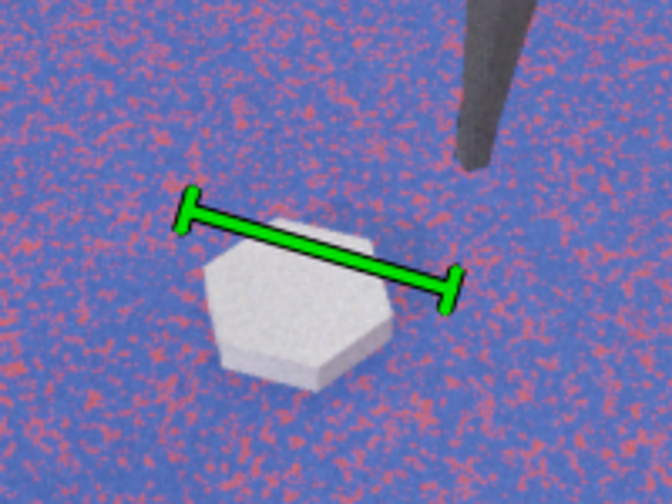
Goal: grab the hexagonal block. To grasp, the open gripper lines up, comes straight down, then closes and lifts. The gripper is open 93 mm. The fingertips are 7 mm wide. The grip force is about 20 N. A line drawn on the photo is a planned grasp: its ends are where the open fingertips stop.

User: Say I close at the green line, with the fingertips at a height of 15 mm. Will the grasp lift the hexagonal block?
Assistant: No
